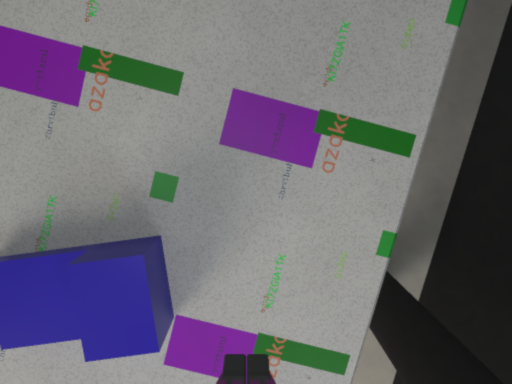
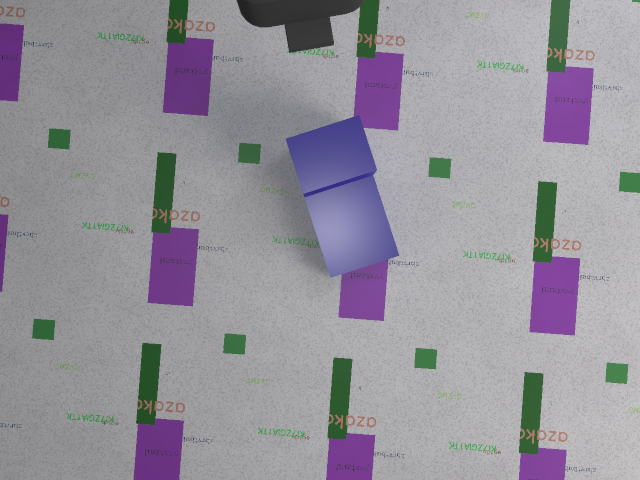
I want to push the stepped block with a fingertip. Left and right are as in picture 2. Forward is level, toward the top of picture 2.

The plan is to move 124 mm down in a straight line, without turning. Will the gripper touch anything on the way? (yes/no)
no
